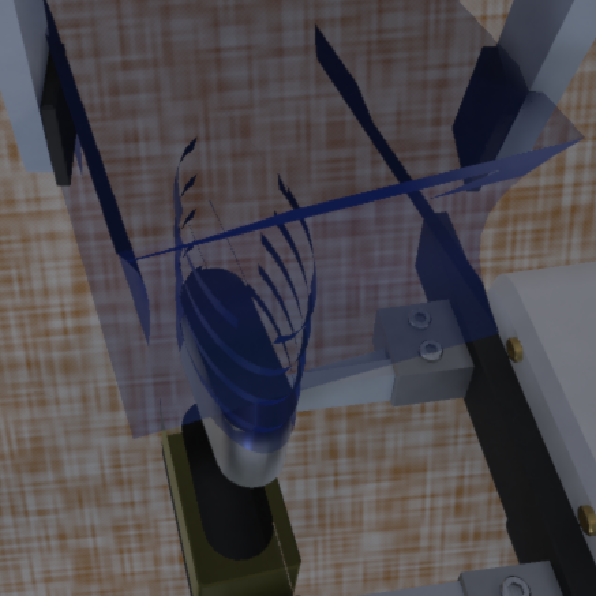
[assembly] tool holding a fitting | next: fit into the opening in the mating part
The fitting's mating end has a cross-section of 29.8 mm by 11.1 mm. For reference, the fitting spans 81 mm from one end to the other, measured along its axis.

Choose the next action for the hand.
Twist the fitting 5.6° clockwise, as seen from its rear end. Then push it straight in.

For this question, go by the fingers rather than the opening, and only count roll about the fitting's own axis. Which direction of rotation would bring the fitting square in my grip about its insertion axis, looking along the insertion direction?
Clockwise

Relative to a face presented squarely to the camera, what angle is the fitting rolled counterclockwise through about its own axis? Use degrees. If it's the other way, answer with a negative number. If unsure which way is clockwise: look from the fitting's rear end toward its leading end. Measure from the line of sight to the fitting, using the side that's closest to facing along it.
23.0
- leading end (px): x=230, y=405
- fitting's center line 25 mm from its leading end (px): x=235, y=321
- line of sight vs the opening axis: 24.7°
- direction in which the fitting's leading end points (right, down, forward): [0.02, 0.72, 0.69]
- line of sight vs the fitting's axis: 28.7°
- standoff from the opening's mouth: 25.3 mm
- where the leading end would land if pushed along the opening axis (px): x=226, y=473
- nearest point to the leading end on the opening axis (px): x=230, y=406
